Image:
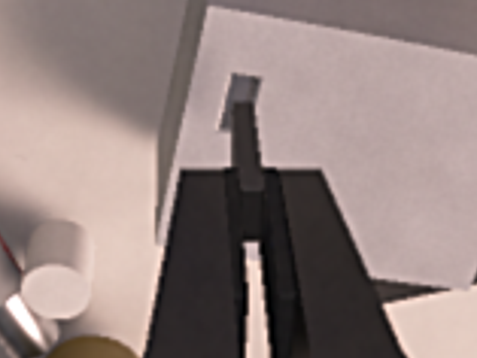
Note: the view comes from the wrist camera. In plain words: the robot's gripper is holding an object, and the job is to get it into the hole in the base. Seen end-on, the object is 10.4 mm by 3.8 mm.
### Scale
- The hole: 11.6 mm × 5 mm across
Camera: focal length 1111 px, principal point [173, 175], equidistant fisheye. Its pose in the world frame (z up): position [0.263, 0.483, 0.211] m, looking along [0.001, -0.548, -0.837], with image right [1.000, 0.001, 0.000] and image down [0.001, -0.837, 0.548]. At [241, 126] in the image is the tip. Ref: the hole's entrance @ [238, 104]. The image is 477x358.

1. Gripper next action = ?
Turn the object 11° clockwise, as seen from its back end. Then push it straight in.

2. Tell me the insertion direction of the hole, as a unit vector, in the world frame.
[0.00, 0.00, -1.00]

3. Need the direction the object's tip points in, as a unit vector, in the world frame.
[0.00, 0.00, -1.00]

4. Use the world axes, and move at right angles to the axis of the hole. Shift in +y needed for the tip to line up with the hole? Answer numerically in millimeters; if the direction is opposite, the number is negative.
0

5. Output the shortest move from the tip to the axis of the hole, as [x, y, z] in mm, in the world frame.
[-0.1, 0.0, 0.0]

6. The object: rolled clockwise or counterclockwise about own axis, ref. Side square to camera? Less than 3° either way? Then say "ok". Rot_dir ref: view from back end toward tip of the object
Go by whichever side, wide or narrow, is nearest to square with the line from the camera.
Clockwise
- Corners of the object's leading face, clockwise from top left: [234, 102], [250, 102], [248, 148], [233, 148]
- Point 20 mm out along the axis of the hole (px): [245, 164]
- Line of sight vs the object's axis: 31°
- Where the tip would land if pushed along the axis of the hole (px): [239, 104]
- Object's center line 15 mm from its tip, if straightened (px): [246, 173]
